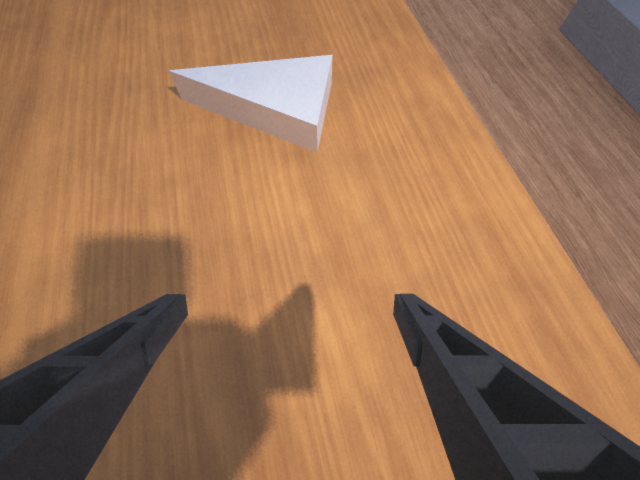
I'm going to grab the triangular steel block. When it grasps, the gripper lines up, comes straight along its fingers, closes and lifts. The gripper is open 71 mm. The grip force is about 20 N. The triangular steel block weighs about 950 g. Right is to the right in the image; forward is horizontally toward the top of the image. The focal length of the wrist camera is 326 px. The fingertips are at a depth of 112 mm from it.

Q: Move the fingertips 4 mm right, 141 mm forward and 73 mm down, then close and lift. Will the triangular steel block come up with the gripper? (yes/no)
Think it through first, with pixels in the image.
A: Open fingertips: (262, 141) and (359, 141)
Their height above the table: 9 mm
Way in: clear.
The fingers overlap it by 8 mm from their tips.
They meet a corner or a slope.
That's too steep for friction to hold.
Answer: no
